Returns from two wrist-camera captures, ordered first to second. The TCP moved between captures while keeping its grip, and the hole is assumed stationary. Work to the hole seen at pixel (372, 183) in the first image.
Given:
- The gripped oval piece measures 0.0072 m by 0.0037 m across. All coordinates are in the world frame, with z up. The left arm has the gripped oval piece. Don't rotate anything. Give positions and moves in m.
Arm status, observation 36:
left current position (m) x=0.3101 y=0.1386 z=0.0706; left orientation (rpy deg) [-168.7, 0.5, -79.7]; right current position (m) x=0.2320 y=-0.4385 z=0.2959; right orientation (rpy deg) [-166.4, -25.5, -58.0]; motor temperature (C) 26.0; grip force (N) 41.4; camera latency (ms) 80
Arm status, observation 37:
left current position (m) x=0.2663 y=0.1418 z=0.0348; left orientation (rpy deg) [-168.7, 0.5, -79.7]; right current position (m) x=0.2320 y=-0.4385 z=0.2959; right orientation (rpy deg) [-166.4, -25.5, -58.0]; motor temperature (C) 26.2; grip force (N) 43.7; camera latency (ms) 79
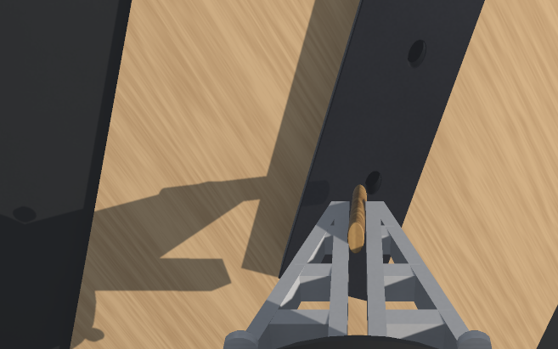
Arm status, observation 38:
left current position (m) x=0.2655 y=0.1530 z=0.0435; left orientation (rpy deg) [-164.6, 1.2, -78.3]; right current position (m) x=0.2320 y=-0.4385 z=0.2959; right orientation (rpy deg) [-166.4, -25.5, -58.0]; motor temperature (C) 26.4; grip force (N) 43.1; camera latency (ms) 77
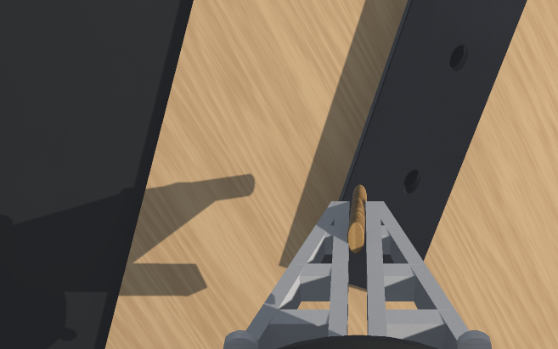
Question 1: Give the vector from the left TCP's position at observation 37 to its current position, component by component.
x=-0.0008 y=0.0112 z=0.0087
